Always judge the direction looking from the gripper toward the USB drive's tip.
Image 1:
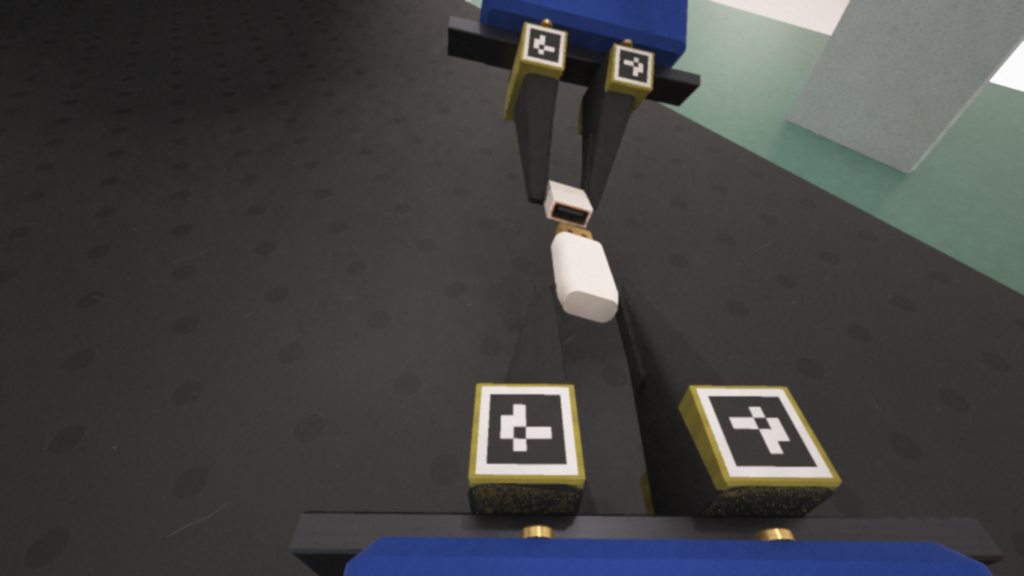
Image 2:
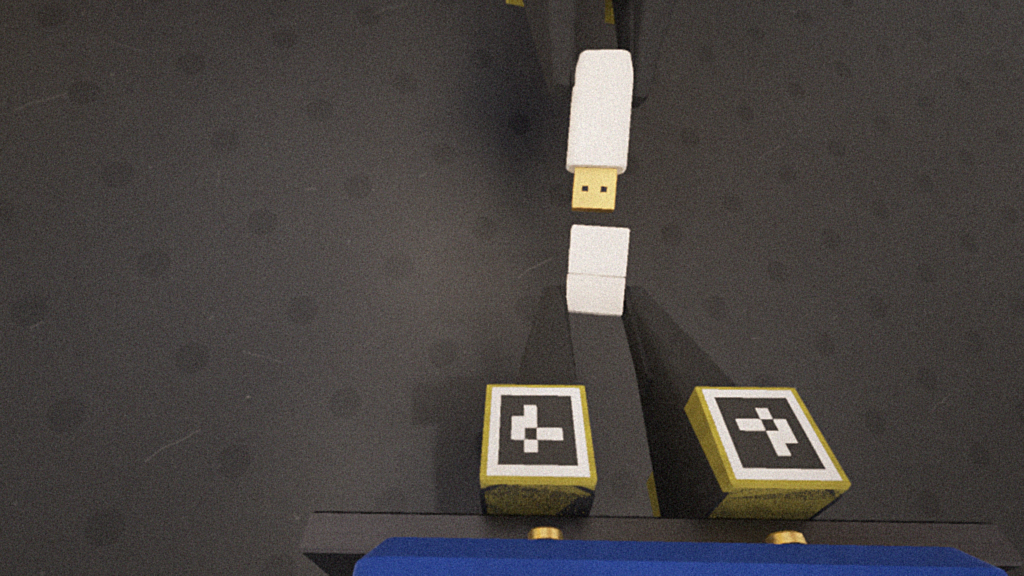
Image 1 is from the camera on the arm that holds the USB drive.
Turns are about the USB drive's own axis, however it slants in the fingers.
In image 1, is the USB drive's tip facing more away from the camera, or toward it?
Away

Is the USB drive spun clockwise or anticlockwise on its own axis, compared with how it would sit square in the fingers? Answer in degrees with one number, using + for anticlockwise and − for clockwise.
-18

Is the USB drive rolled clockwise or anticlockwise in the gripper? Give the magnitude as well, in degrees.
18° clockwise
